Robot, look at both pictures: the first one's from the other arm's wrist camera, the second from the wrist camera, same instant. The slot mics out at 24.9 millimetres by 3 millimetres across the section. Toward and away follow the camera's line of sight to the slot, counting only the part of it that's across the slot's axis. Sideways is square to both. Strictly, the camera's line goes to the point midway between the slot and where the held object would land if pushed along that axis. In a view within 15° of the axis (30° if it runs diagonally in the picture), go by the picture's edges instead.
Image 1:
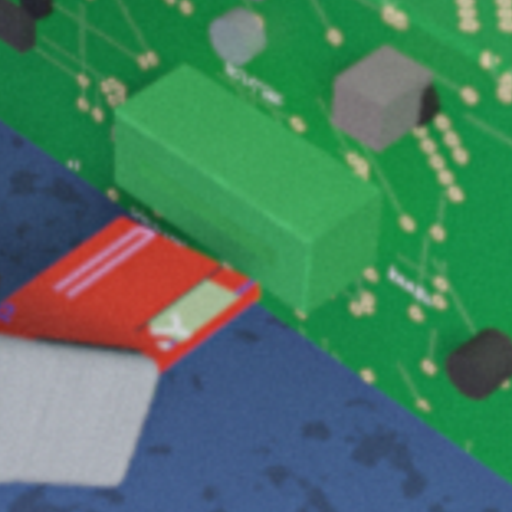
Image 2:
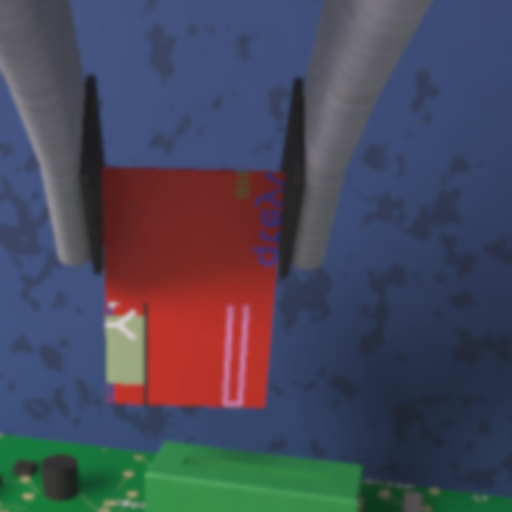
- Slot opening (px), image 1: (206, 211)
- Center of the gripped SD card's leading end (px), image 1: (189, 254)
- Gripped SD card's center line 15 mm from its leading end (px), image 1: (102, 319)
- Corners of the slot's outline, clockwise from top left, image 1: (140, 157), (276, 250), (275, 267), (140, 173)
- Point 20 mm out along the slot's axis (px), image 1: (96, 285)
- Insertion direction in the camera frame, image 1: [0.77, -0.48, 0.42]
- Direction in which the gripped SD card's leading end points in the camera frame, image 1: [0.76, -0.52, 0.39]
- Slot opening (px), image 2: (255, 469)
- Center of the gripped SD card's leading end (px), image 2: (186, 404)
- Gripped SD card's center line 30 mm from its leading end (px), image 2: (192, 186)
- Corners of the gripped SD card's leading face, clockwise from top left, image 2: (109, 399), (263, 403), (264, 408), (107, 404)
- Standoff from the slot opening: 13.8 mm
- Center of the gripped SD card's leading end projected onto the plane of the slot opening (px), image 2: (184, 484)
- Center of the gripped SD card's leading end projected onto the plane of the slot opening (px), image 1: (266, 201)
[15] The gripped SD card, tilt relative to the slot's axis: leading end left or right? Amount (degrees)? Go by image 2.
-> Left, 0.2°
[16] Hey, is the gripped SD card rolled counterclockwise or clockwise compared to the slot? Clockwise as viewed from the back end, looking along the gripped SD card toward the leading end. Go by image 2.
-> Counterclockwise
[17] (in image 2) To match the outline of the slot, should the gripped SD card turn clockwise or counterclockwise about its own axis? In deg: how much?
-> Clockwise, 13.0°
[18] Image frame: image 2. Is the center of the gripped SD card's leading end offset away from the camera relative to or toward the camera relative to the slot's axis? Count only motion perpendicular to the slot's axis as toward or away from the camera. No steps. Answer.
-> Toward
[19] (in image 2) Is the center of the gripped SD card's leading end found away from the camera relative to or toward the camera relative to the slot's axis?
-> Toward
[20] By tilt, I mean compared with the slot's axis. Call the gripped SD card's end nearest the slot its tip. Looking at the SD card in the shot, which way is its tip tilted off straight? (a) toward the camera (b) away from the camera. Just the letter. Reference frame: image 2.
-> a
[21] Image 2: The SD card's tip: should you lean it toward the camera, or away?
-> away
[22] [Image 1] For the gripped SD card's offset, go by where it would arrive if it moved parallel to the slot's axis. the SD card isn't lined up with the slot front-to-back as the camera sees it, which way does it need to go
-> back, away from the camera
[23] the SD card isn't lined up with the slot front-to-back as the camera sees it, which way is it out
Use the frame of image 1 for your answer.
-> forward, toward the camera
